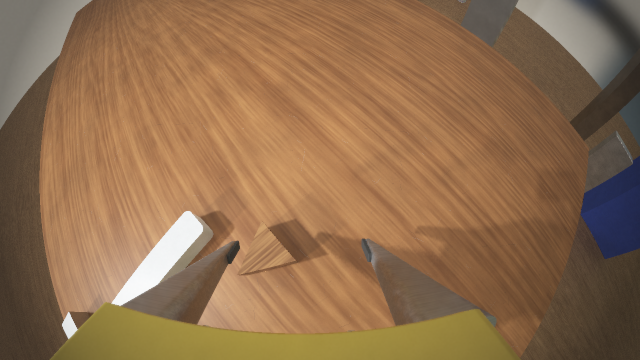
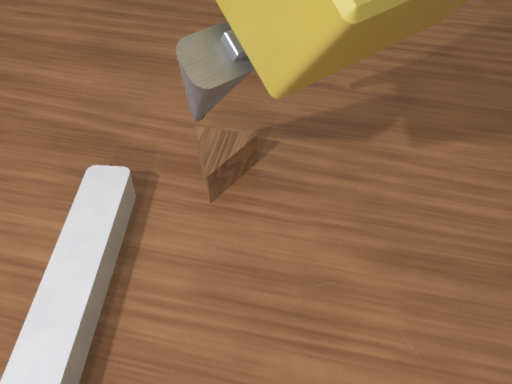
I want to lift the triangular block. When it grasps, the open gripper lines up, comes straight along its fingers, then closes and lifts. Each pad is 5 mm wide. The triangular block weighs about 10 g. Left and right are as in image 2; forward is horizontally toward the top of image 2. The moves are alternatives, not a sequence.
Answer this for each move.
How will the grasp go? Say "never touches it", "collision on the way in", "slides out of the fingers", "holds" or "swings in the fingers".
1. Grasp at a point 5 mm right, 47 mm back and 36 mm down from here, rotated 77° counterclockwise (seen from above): collision on the way in
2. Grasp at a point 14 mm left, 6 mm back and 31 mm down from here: slides out of the fingers
